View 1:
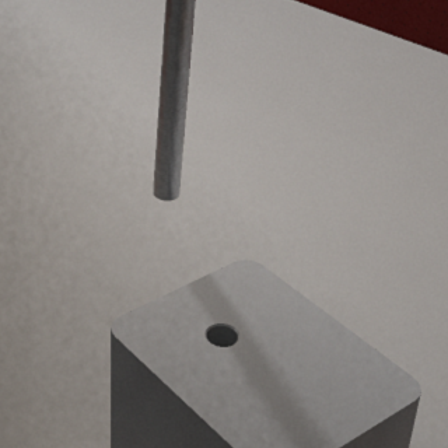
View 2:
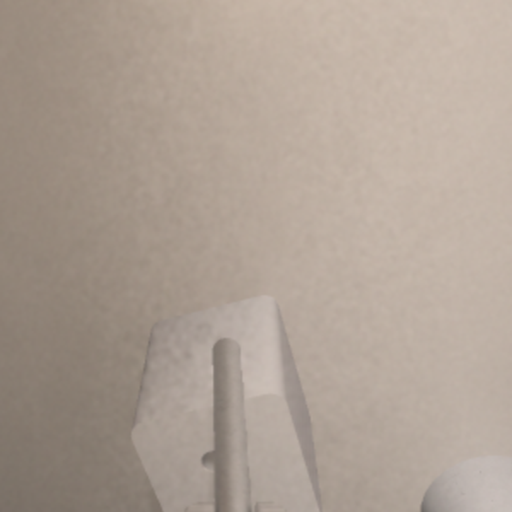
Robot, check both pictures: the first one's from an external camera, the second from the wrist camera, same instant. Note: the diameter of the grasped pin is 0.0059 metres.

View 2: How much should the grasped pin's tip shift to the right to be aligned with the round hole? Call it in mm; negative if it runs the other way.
-1.8
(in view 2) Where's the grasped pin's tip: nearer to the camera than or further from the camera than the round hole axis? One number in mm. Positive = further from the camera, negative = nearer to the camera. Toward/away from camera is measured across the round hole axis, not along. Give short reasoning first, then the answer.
View 2: tip at (226, 349), round hole at (214, 461)
View 1: tip at (166, 193), round hole at (222, 335)
Let g be the gap along the axis, d the offset away from view 2's camera, and s the offset to the right in view 2
s ≈ 1.8 mm
In view 2 it looks -23.7 mm out along the axis: 0.63 g + 0.78 d - 0.01 s = -23.7
In view 1 it looks 29.6 mm out along the axis: 0.75 g - 0.6 d + 0.29 s = 29.6
Solving: g = 8.8 mm, d = -37.5 mm
Answer: -37.5
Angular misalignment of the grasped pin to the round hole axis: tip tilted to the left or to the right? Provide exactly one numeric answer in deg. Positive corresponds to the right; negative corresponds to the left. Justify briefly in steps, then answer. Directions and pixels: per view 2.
Tip at (226, 349)
30 mm back along its center line: (230, 435)
If it were straight, that would be at (224, 435)
The difference has a component of 5.8 px to the right
At about 5.54 px/mm, that's 5.8 / 5.54 = 1.0 mm
Its back end leans asin(1.0 / 30) = 2° that way, so its tip points to the left
Answer: -2
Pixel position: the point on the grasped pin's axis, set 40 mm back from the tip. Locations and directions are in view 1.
(178, 27)
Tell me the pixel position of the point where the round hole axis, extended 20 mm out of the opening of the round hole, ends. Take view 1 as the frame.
(228, 253)
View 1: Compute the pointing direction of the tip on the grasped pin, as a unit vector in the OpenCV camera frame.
[-0.03, 0.85, 0.53]
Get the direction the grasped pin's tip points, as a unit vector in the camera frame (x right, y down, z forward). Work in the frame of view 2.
[-0.03, -0.52, 0.85]
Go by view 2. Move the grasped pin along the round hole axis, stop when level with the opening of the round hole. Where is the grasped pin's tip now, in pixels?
(227, 329)
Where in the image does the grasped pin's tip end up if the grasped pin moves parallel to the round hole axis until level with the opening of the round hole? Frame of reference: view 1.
(165, 225)
